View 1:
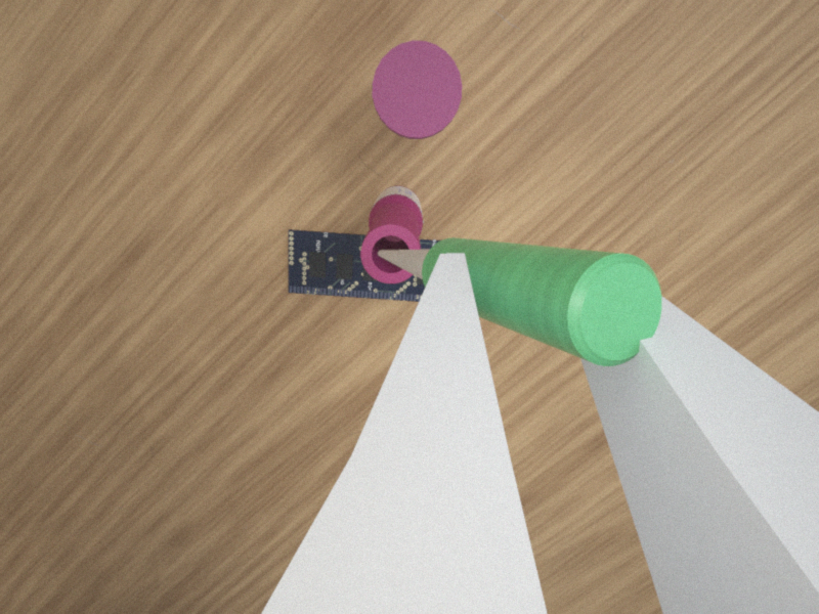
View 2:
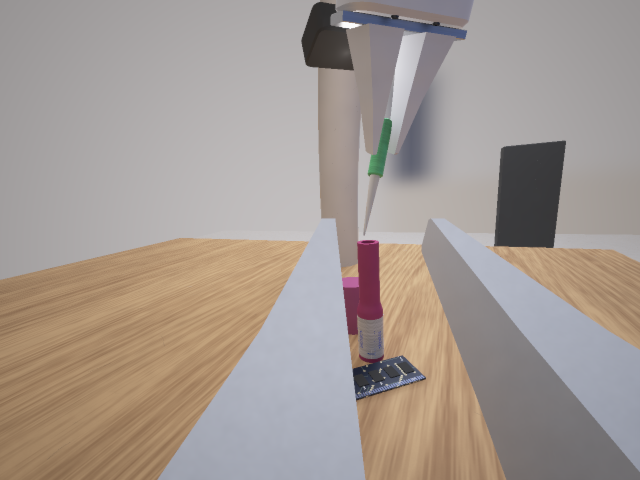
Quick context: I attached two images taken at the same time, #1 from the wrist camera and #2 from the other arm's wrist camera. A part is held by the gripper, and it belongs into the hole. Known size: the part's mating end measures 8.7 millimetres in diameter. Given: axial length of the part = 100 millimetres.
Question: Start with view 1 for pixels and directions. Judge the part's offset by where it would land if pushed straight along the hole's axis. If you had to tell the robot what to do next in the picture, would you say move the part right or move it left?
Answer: I'd say move it right.

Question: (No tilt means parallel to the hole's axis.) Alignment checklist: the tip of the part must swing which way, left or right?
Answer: right

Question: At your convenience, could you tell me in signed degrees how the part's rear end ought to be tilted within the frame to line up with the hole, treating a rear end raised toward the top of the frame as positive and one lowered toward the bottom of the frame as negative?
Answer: -8°

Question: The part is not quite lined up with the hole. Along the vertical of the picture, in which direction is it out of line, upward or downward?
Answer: Upward

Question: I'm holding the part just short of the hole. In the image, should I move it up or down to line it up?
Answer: down
